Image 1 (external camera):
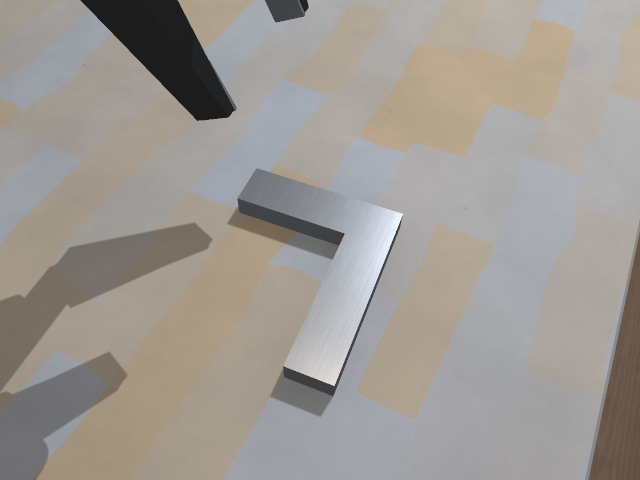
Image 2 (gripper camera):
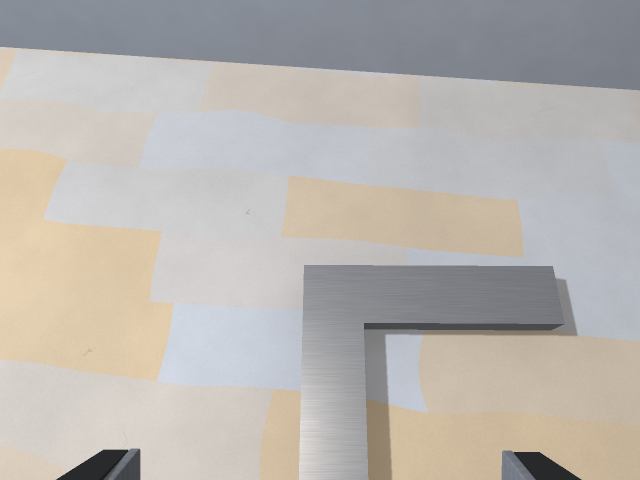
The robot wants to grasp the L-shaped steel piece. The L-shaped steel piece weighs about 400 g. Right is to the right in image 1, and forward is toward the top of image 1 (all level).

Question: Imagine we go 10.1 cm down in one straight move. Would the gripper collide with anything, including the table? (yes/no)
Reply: yes
